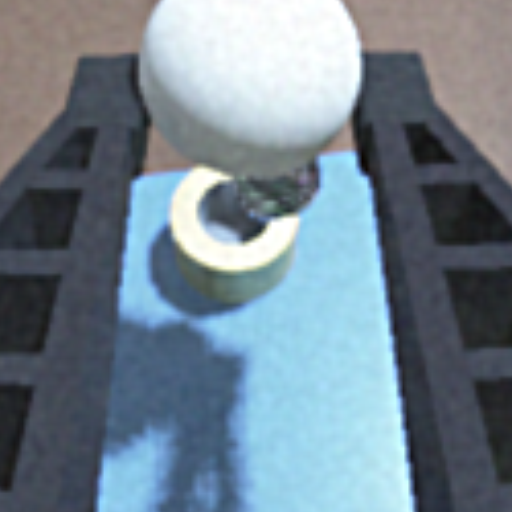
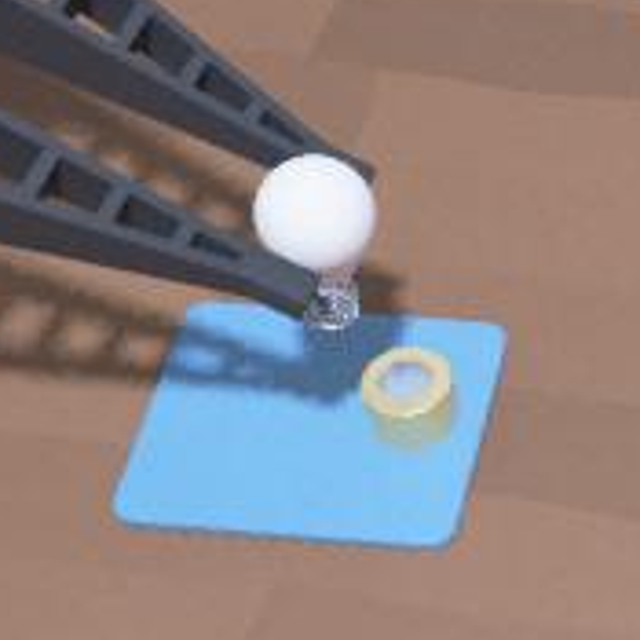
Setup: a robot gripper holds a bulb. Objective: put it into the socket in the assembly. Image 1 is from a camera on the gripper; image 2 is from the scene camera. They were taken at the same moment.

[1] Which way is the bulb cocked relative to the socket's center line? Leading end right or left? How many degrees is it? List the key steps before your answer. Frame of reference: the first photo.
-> Leading end at (278, 183)
30 mm back along its center line: (245, 52)
If it were straight, that would be at (282, 52)
The difference has a component of 37.0 px left
At about 8.96 px/mm, that's 37.0 / 8.96 = 4.1 mm
Its back end leans asin(4.1 / 30) = 8° that way, so its leading end points right
Final answer: right, 8°

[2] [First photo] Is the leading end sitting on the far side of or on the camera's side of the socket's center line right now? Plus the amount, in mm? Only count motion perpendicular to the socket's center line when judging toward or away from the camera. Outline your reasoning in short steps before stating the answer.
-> The first photo: leading end at (278, 183), socket at (234, 211)
The second photo: leading end at (332, 314), socket at (405, 380)
Let g be the gap along the axis, d the offset away from the first photo's camera, and s the offset to the right in the first photo
s ≈ 6.5 mm
In the first photo it looks 3.5 mm out along the axis: 0.47 g + 0.88 d - 0.03 s = 3.5
In the second photo it looks 17.6 mm out along the axis: 0.67 g - 0.38 d - 0.64 s = 17.6
Solving: g = 26.8 mm, d = -10.1 mm
Final answer: camera's side, 10.1 mm

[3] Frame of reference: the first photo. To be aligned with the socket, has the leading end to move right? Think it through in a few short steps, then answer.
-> Leading end at (278, 183), socket at (234, 211)
Gap along the axis ≈ 26.7 mm
Pushed straight in, it lands at (275, 267)
Its miss has a component of 41.1 px right
Scale that way ≈ 6.35 px/mm
Offset = 41.1 / 6.35 = 6.5 mm
Final answer: no
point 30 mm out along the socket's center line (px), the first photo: (230, 109)
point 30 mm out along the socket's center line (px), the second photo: (383, 290)
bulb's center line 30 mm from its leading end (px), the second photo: (313, 204)
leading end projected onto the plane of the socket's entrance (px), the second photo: (354, 393)
